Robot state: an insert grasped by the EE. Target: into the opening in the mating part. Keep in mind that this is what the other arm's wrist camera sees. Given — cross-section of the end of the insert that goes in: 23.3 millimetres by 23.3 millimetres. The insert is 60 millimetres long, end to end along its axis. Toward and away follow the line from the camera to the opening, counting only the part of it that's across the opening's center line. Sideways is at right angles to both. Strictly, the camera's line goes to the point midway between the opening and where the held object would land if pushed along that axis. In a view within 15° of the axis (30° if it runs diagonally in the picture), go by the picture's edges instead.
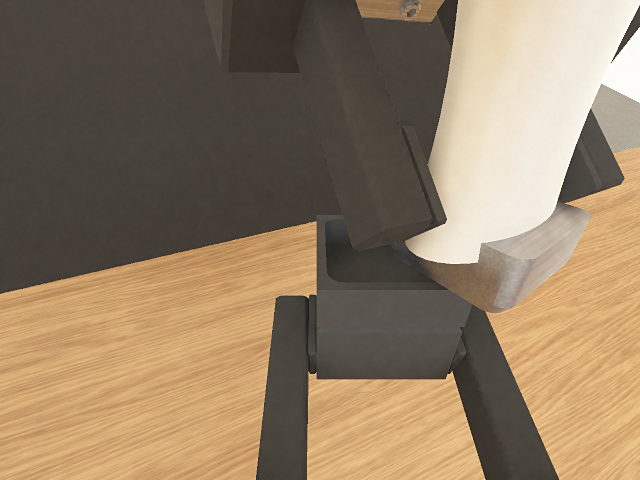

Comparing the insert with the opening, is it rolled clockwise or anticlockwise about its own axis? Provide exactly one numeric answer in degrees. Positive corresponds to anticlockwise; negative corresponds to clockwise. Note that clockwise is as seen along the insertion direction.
36
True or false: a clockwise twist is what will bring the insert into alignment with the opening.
True
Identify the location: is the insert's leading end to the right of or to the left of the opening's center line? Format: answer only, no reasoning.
right
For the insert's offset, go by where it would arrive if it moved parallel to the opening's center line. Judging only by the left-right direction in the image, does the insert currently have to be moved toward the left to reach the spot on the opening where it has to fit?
Yes
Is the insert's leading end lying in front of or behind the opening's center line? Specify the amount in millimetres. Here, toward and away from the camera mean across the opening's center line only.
2 mm in front
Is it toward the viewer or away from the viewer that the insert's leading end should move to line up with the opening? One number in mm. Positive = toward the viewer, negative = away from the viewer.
-2
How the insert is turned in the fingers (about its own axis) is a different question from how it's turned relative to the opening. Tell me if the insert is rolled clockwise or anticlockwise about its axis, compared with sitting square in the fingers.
anticlockwise
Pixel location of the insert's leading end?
(469, 260)
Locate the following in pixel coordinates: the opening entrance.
(382, 245)
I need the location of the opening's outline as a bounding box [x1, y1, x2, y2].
[324, 218, 461, 282]
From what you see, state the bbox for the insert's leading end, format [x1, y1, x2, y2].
[389, 222, 555, 318]
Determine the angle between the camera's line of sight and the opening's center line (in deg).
58
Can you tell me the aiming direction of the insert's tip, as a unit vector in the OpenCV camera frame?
[0.00, 0.85, 0.52]
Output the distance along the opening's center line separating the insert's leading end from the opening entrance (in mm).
2
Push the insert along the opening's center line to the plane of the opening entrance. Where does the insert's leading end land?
(466, 268)
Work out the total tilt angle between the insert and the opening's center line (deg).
0
